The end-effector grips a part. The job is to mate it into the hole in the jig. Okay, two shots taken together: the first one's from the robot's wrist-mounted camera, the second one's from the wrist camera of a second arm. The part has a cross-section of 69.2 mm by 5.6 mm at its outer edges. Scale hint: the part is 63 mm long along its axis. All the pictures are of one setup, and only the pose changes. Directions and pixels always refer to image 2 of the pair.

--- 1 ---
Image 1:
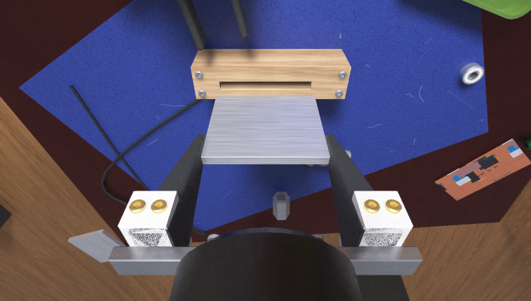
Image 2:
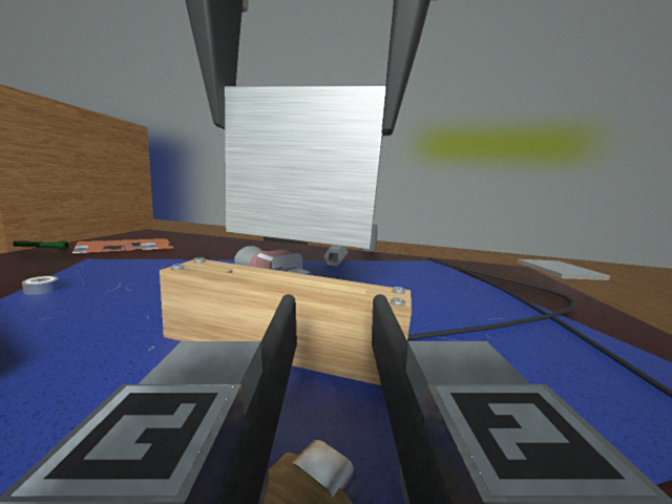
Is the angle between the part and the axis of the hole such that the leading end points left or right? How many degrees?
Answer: 0°
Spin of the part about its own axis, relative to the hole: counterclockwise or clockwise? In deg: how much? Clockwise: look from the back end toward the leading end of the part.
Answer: 0°
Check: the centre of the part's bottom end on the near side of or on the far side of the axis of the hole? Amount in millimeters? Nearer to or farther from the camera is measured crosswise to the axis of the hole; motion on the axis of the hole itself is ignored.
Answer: 0 mm
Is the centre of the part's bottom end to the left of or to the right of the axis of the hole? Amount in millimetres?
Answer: 0 mm
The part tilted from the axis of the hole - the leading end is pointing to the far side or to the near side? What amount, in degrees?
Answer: 0°
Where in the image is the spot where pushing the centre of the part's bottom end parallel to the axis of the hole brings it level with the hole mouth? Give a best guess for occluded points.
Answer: [293, 280]

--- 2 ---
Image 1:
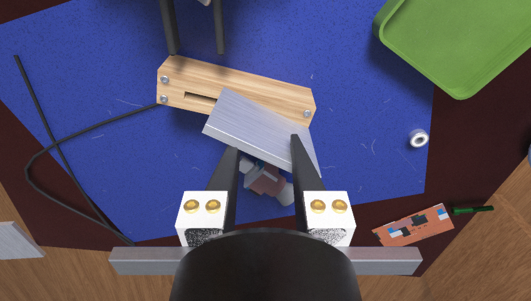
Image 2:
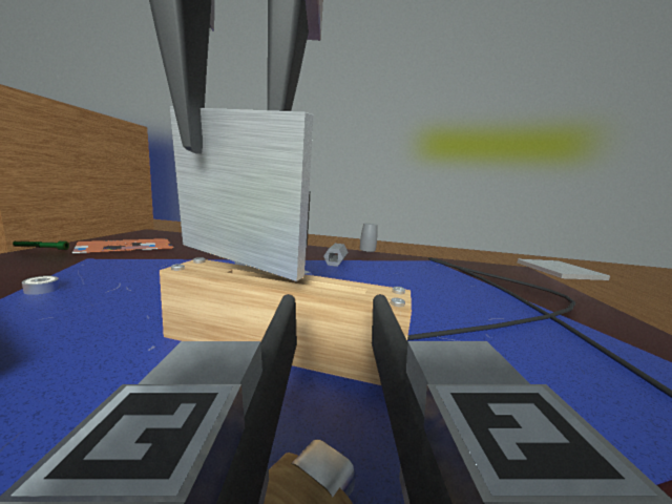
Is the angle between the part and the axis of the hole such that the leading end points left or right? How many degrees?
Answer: 1° right
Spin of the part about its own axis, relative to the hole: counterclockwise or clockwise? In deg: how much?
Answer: 13° clockwise
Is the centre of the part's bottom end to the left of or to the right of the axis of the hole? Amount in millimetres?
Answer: 26 mm left
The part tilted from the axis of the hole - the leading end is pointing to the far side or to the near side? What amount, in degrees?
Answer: 7° to the far side
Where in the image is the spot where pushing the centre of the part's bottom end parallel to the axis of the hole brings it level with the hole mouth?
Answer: [238, 276]

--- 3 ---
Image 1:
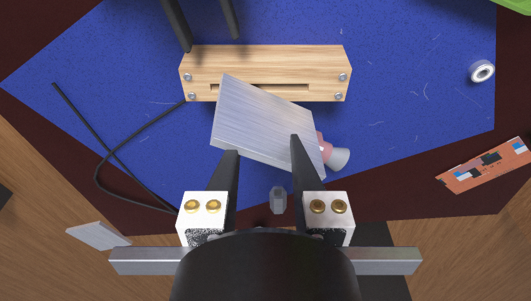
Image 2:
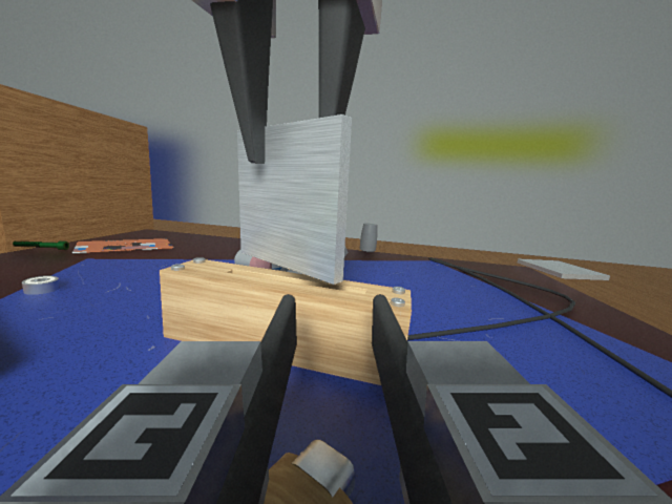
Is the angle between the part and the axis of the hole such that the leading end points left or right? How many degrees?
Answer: 2° right
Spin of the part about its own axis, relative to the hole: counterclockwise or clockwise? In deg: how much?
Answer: 28° clockwise
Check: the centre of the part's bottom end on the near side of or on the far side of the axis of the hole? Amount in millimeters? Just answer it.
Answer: 5 mm to the far side
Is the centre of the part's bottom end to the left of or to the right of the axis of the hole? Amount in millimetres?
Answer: 5 mm left
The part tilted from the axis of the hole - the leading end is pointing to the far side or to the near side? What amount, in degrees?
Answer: 1° to the far side
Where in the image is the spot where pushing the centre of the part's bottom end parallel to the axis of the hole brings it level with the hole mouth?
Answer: [284, 277]

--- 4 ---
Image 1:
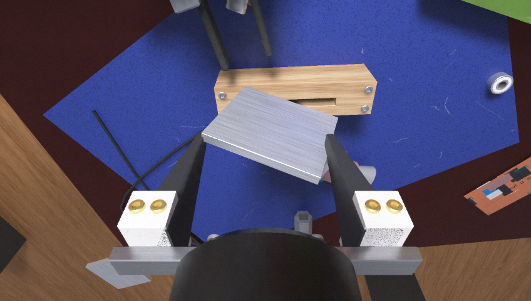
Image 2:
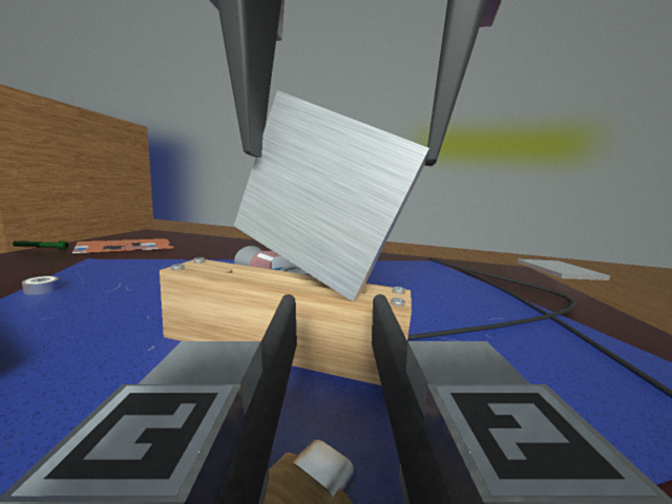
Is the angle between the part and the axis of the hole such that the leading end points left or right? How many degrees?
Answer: 18° left
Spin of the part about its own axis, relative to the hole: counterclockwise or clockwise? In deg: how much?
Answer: 13° clockwise
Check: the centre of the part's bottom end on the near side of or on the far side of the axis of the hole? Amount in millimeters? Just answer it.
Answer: 5 mm to the near side
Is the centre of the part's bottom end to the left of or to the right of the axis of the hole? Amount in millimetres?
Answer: 2 mm left
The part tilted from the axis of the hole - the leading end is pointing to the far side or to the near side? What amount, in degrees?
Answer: 8° to the far side
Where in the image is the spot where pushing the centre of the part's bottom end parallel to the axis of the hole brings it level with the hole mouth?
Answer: [290, 283]

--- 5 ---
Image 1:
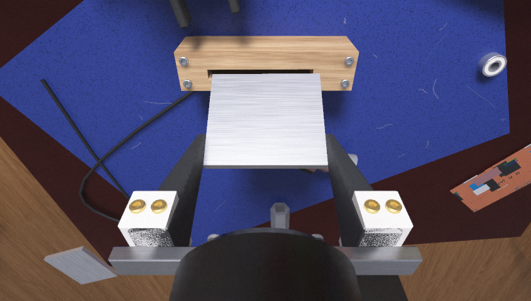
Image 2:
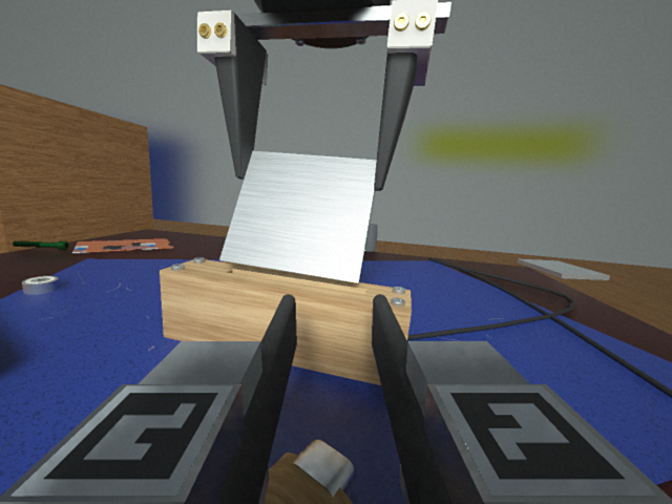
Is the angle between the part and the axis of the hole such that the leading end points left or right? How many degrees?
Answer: 11° left
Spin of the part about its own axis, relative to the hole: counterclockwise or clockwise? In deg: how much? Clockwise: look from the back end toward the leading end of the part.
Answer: 1° counterclockwise
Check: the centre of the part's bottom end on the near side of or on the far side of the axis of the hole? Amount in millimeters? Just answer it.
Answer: 1 mm to the far side
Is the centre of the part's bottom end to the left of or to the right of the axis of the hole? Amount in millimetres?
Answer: 3 mm left
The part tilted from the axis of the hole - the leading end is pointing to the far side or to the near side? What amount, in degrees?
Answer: 26° to the near side
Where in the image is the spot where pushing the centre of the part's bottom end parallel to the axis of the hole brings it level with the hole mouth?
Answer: [286, 279]

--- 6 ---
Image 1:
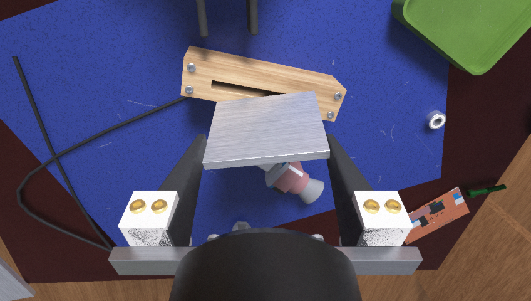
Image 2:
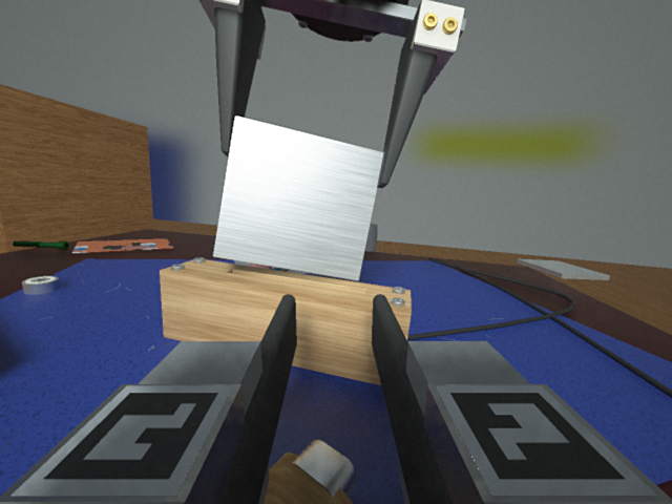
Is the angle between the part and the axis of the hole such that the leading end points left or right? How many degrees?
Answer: 8° left
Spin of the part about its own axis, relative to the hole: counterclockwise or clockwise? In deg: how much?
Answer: 21° counterclockwise
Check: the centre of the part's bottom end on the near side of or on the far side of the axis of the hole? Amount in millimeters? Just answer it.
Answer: 3 mm to the far side
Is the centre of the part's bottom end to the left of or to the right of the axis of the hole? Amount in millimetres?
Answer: 3 mm left
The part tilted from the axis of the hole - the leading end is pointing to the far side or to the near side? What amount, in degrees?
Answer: 8° to the near side
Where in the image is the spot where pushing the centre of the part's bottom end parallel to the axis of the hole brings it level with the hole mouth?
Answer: [288, 278]
